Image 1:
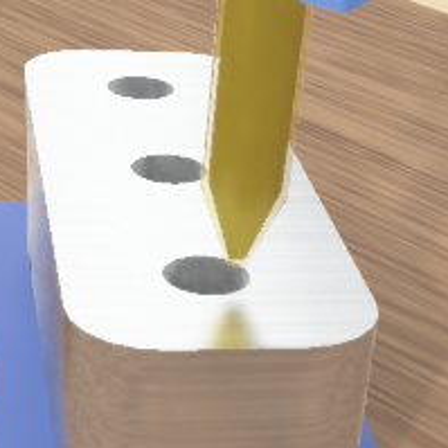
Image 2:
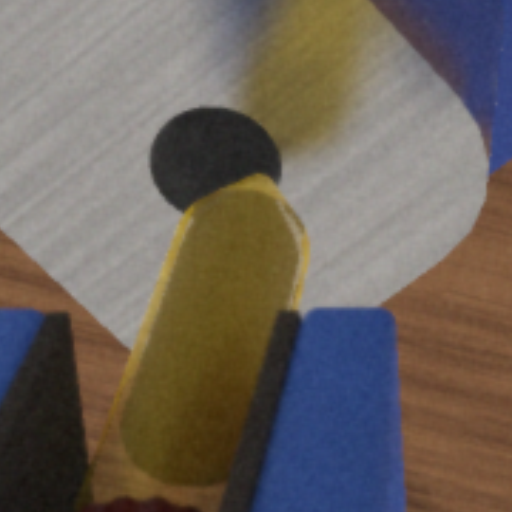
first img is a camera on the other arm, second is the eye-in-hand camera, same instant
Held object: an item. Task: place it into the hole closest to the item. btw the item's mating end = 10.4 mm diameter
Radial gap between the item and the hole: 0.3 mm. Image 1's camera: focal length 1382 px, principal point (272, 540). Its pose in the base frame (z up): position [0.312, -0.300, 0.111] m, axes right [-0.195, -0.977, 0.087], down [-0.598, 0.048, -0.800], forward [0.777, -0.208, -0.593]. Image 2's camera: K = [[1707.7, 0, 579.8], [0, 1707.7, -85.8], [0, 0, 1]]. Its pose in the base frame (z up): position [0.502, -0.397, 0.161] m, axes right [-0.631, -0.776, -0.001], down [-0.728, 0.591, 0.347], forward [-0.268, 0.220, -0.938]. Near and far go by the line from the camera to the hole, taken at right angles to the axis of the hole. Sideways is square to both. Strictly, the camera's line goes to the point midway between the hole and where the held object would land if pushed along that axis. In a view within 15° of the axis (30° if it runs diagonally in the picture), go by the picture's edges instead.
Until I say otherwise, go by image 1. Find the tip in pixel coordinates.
(236, 262)
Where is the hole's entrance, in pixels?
(206, 275)
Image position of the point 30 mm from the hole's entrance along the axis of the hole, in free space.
(222, 30)
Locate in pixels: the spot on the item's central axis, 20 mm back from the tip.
(254, 102)
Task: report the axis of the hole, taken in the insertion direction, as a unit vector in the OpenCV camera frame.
[-0.09, 0.80, 0.59]
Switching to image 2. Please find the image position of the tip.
(259, 188)
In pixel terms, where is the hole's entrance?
(215, 165)
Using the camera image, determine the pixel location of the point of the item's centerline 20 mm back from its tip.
(219, 327)
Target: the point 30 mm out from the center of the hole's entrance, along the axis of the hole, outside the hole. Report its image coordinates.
(125, 381)
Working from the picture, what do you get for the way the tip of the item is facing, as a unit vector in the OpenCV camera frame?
[-0.03, -0.34, 0.94]
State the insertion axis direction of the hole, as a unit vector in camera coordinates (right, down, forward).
[0.00, -0.35, 0.94]
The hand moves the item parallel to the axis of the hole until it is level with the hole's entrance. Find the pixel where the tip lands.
(266, 169)
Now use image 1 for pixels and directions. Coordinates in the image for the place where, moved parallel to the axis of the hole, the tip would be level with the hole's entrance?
(234, 285)
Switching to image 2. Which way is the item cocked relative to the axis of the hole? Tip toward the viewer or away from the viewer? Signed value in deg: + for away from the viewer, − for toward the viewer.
1
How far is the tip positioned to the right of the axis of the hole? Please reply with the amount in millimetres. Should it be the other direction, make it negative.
4
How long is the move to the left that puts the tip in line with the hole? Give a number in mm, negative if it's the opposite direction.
4
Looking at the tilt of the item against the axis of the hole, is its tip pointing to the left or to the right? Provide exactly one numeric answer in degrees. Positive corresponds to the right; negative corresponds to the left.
-2
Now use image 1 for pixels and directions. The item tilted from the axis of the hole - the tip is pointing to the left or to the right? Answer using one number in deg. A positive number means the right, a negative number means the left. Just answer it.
-2
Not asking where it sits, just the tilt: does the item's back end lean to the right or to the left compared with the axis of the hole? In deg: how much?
2° right
